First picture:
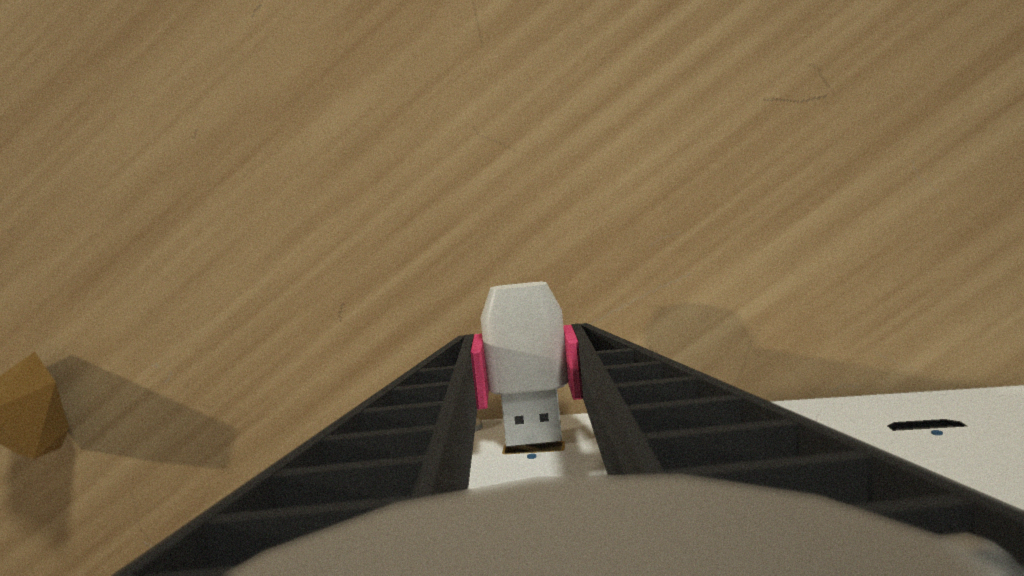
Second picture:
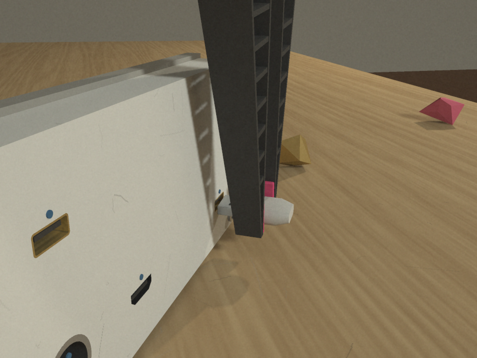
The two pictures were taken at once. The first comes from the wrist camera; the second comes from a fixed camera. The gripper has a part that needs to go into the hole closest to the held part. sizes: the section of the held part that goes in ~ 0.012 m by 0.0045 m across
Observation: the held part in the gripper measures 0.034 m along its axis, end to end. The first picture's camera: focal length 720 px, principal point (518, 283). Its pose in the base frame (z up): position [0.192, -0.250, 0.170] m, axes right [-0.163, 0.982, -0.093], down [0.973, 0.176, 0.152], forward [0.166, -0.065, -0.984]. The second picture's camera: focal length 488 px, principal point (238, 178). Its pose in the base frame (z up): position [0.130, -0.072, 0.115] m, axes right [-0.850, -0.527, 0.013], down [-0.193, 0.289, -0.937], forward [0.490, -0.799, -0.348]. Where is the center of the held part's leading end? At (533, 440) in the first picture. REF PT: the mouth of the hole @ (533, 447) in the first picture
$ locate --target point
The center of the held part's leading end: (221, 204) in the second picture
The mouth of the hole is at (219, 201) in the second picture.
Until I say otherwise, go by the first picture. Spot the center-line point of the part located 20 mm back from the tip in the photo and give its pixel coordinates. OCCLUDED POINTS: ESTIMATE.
(524, 350)
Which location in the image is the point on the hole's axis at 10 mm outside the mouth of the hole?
(529, 402)
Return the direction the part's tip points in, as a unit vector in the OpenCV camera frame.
[0.10, 0.98, 0.14]
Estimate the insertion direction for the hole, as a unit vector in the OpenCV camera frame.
[0.10, 0.98, 0.14]
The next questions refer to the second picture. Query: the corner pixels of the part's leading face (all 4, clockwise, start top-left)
(225, 194), (225, 202), (217, 214), (217, 206)
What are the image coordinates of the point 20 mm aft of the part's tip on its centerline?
(261, 209)
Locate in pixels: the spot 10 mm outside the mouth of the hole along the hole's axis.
(239, 204)
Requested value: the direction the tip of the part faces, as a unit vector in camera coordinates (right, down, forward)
[-0.96, -0.11, 0.27]
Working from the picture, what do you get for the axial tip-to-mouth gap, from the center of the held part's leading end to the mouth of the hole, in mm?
1.1 mm
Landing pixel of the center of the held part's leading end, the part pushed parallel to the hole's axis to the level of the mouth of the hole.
(219, 204)
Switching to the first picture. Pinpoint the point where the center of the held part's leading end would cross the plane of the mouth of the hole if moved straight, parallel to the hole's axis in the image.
(534, 445)
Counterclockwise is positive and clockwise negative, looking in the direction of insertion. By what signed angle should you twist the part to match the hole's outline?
-6.2°
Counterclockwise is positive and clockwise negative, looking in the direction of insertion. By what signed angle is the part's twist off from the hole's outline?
+6.2°
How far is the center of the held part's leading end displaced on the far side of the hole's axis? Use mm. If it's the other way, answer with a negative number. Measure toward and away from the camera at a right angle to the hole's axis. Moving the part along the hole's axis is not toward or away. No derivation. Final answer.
1.3
